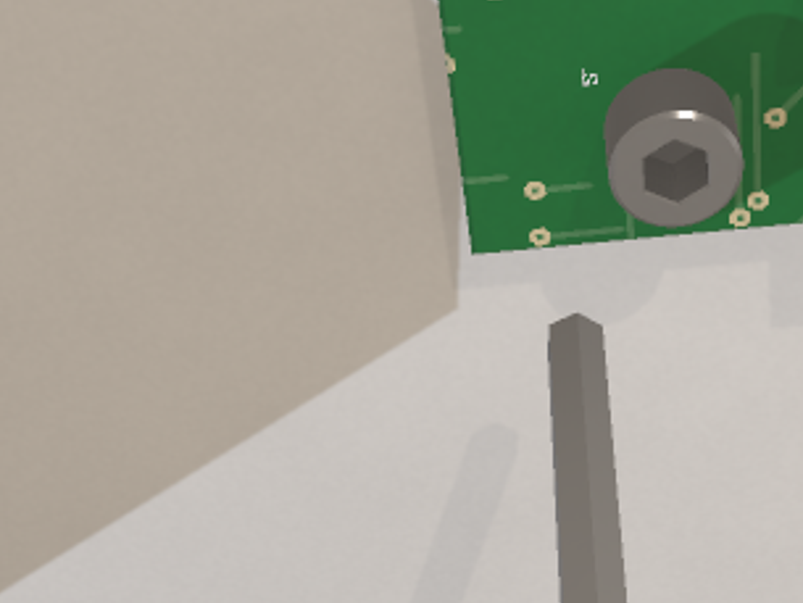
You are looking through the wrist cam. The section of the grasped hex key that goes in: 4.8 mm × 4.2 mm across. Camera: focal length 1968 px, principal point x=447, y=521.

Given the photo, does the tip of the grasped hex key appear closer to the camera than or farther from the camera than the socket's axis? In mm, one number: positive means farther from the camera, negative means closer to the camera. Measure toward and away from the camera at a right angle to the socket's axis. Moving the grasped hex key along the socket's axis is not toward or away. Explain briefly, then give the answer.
Tip at x=574, y=335, socket at x=676, y=173
Gap along the axis ≈ 2.7 mm
Pushed straight in, it lands at x=573, y=316
Its miss has a component of 130.5 px farther from the camera
Scale that way ≈ 10.83 px/mm
Offset = 130.5 / 10.83 = 12.0 mm
Answer: +12.0

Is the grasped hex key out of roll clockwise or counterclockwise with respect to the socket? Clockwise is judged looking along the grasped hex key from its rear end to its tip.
Clockwise

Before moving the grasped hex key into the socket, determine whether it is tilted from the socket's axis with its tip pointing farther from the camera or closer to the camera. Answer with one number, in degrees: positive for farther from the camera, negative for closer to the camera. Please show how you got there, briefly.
If it were straight, the grasped hex key would be seen about 36° from end-on
It's seen about 34° from end-on
Its rear end leans 36 - 34 = 2° closer to the camera, so its tip points farther from the camera
Answer: +2

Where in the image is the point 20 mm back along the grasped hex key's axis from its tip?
x=585, y=494

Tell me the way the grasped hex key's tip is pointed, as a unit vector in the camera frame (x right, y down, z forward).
[0.01, -0.63, 0.77]

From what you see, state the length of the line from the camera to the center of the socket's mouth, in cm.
15.1 cm

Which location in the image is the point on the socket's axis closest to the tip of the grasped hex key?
x=678, y=191
